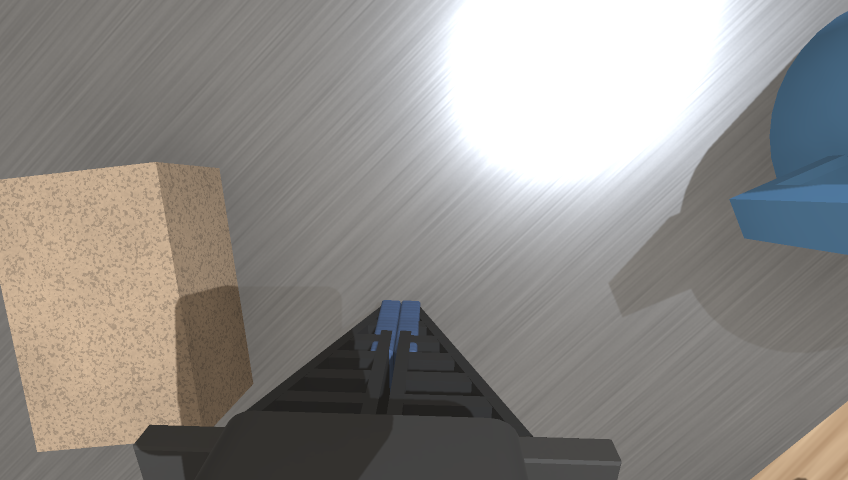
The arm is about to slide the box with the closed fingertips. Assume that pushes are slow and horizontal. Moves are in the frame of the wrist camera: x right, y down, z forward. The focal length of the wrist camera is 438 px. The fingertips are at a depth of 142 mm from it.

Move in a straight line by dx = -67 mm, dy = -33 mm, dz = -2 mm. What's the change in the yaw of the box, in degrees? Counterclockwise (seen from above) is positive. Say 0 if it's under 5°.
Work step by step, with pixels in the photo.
The push goes from (401, 320) to (190, 216).
In the photo, it goes mostly left.
The center of mass is at (136, 298). Projected to the push's height, it's at (158, 289).
The push's line passes above the center of mass.
Pushing left, above the center of mass, turns it counterclockwise.
Answer: 17
